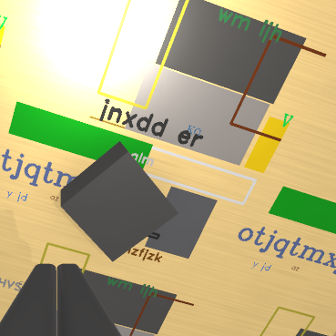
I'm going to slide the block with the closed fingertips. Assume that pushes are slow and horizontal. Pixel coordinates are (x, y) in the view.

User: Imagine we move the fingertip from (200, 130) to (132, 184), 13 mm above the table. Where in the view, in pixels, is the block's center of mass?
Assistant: (116, 201)

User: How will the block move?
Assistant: It slides along with almost no turn.
